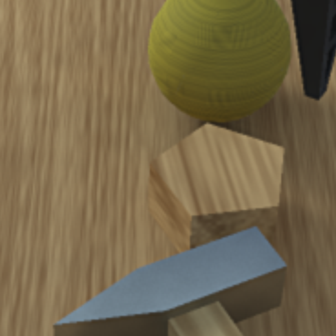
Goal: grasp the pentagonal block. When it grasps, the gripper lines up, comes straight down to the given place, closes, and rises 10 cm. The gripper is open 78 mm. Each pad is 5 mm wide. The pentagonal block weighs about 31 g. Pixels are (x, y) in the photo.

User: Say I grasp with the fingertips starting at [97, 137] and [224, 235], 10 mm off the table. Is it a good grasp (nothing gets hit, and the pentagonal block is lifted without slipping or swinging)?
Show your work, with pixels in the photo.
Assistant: Way in: a finger hits the pentagonal block at [233, 203].
Answer: No.
